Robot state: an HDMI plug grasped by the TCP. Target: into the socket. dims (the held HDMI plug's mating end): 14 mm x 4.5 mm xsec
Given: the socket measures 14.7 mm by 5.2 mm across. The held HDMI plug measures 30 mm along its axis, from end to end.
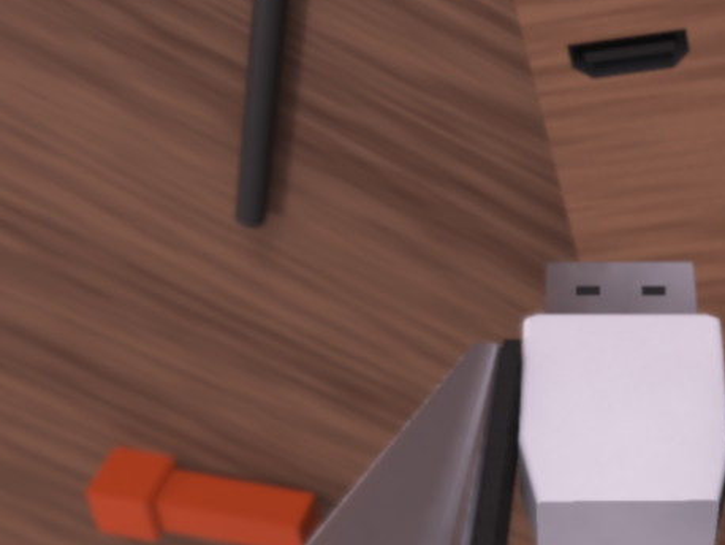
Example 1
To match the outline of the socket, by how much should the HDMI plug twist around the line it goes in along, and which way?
Anticlockwise, 12°.

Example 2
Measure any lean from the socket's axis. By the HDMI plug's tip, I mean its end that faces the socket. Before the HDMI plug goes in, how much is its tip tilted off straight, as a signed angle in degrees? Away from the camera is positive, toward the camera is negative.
-3°

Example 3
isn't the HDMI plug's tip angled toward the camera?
yes

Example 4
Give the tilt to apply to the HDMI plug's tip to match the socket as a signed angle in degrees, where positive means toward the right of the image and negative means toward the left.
+3°

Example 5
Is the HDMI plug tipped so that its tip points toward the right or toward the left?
Its tip points toward the left.
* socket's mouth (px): [629, 55]
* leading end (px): [619, 277]
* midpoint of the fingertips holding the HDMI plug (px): [625, 383]
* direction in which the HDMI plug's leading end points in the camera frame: [-0.04, -0.66, 0.75]
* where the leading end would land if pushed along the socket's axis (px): [630, 53]
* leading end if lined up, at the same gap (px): [618, 280]
